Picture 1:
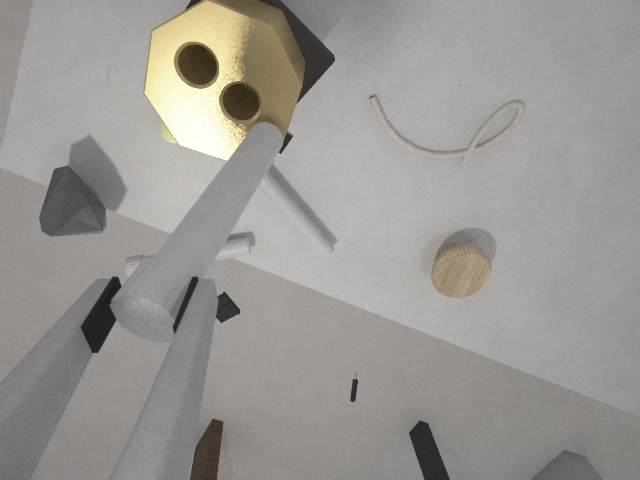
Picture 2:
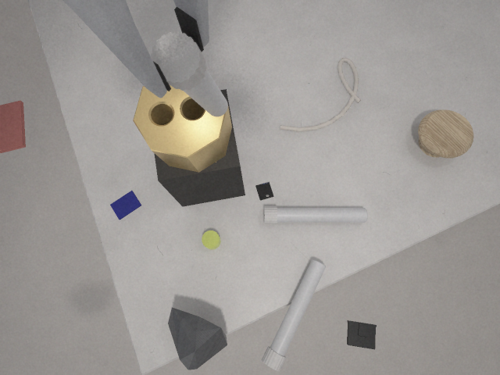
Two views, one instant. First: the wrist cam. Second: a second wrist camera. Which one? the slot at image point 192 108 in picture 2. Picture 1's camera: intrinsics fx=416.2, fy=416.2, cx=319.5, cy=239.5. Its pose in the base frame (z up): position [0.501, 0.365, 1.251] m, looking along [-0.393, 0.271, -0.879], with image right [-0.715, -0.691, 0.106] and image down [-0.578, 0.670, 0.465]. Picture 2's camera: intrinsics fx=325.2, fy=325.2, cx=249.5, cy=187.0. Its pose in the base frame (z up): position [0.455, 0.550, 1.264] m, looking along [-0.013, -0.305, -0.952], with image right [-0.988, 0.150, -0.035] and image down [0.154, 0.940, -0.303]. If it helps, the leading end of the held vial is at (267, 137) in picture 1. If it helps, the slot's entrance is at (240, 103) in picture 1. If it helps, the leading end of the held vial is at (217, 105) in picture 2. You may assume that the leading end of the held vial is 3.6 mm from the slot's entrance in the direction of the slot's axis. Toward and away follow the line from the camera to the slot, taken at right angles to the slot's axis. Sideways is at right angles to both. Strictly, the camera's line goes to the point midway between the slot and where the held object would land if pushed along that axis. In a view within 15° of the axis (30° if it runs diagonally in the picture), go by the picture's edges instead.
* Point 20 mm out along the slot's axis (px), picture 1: (233, 116)
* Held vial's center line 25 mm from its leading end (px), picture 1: (251, 161)
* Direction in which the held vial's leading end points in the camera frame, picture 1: [0.21, -0.63, 0.75]
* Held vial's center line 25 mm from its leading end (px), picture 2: (212, 99)
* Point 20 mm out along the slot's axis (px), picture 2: (188, 97)
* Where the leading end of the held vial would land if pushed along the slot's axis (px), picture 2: (217, 107)
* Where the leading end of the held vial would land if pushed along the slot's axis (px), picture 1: (268, 134)
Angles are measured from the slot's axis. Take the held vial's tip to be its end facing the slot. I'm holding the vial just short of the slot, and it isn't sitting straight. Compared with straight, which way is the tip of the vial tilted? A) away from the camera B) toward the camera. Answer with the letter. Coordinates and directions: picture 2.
A
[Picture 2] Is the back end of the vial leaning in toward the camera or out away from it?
toward
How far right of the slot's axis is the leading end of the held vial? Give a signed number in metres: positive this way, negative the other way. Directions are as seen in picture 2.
0.0191
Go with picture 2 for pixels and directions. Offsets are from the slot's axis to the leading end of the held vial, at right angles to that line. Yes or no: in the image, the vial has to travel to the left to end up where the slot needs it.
Yes
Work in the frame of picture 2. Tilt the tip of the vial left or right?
Left
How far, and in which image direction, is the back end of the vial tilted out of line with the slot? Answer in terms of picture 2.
7° to the left
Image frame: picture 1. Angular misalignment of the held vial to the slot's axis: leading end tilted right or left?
Right
